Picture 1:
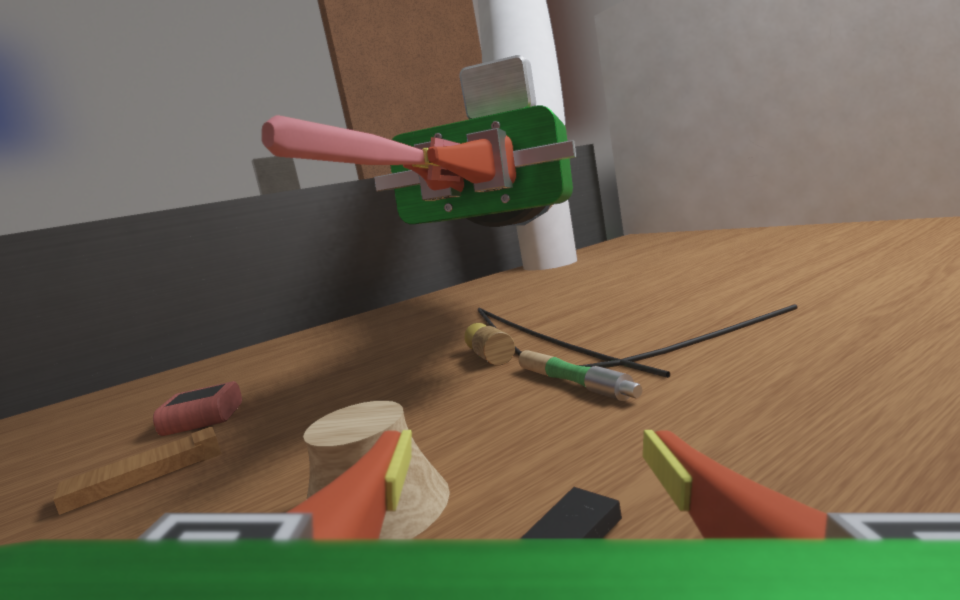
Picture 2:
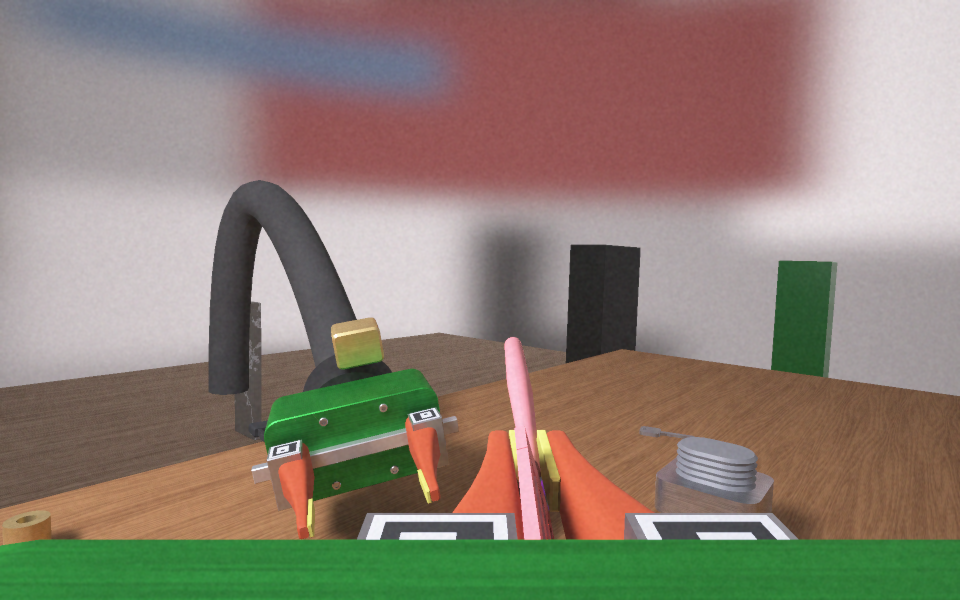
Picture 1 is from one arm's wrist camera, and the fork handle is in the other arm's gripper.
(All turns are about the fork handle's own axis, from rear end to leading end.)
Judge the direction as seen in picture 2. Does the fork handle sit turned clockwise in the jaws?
No

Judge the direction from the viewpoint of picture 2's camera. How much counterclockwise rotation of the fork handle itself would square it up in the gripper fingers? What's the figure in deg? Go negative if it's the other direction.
-16

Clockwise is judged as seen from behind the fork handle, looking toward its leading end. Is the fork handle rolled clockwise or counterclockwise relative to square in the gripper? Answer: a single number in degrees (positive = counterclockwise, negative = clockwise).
16

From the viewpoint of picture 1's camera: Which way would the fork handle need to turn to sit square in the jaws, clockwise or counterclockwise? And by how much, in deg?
Counterclockwise, 16 degrees
